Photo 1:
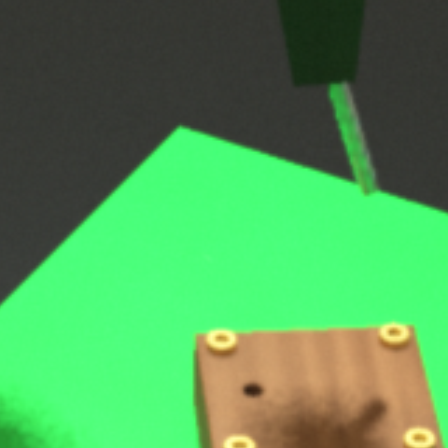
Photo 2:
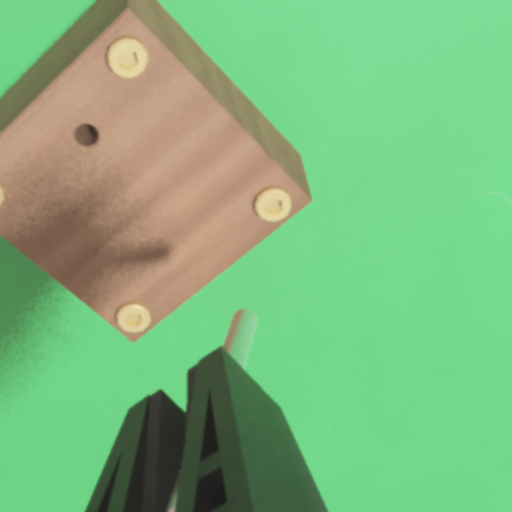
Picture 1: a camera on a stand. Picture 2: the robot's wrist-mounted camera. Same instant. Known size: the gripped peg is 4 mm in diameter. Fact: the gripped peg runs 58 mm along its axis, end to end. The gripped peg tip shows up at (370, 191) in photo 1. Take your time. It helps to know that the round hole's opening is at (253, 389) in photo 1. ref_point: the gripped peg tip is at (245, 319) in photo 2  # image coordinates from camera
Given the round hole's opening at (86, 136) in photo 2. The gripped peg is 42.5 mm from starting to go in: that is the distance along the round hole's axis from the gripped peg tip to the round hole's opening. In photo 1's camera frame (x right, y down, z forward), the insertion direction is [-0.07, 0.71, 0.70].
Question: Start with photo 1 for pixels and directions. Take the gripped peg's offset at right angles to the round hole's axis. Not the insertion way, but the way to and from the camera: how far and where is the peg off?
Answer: 15 mm too far from the camera
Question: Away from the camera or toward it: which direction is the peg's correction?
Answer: Toward the camera.
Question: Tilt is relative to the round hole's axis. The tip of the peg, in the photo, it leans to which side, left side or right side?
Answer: right
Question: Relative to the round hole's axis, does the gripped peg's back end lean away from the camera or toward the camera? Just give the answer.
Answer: Toward
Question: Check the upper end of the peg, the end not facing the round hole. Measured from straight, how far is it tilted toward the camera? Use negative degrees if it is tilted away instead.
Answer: 3°
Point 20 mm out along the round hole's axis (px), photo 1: (255, 315)
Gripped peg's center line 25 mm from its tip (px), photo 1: (340, 94)
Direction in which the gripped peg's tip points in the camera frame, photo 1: [0.23, 0.66, 0.72]
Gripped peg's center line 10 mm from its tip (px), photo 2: (237, 344)
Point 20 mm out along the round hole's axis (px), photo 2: (82, 191)
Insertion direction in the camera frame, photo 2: [-0.05, -0.67, 0.74]
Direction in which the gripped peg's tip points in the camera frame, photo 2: [0.15, -0.48, 0.86]
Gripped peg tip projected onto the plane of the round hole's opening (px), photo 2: (226, 186)
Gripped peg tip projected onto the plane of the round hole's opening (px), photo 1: (359, 352)
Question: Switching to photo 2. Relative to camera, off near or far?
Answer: Far
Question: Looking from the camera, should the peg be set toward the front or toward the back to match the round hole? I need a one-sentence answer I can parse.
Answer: It should be set toward the front.
